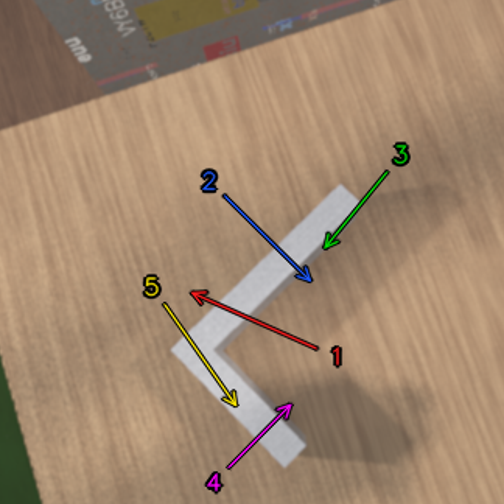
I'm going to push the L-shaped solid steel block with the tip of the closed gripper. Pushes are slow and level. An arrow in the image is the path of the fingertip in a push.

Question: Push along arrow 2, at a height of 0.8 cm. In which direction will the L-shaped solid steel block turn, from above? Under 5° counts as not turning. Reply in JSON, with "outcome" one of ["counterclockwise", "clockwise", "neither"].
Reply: {"outcome": "clockwise"}
